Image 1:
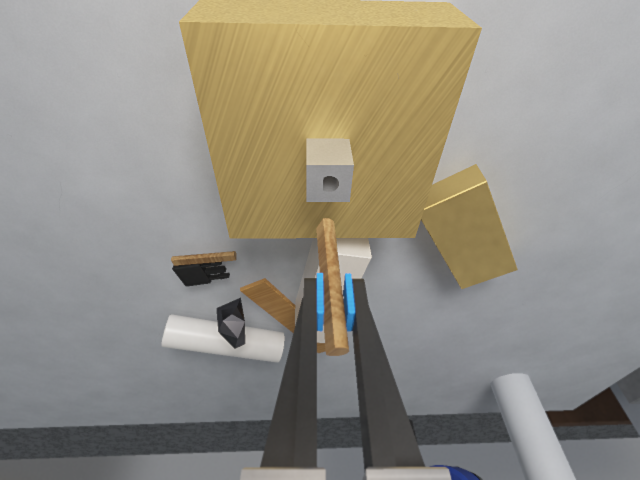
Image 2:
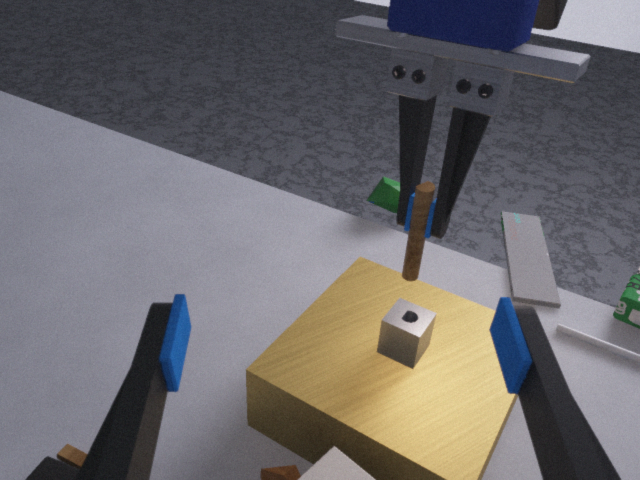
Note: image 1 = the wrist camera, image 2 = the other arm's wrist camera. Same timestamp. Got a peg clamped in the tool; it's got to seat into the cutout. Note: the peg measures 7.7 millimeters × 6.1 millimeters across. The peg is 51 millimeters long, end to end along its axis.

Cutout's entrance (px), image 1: (329, 184)
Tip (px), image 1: (324, 224)
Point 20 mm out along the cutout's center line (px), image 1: (331, 214)
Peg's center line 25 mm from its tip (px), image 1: (329, 279)
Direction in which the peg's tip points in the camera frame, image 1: [-0.06, -0.80, 0.60]
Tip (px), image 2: (409, 275)
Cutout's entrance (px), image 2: (409, 316)
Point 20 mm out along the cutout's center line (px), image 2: (415, 284)
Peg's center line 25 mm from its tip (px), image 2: (417, 234)
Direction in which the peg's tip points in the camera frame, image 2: [-0.02, 0.75, 0.67]
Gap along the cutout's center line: 25 mm
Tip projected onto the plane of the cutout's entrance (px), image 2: (402, 315)
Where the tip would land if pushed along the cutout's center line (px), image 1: (322, 186)
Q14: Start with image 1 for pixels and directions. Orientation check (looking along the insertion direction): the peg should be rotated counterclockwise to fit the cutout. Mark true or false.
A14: True
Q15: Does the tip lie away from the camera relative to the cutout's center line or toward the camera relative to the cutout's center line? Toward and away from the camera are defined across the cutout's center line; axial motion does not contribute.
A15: Away
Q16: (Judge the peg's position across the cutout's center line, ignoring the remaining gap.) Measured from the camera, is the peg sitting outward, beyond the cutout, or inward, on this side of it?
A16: Outward
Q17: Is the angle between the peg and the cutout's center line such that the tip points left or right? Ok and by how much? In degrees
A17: Left, 1°
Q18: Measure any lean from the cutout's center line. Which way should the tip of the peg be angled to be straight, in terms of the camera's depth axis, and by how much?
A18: Away from the camera, 7°
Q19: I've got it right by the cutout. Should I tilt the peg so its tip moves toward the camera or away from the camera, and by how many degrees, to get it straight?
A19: Tip away from the camera, 7°
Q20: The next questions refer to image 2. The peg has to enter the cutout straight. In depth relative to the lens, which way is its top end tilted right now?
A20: Toward the lens
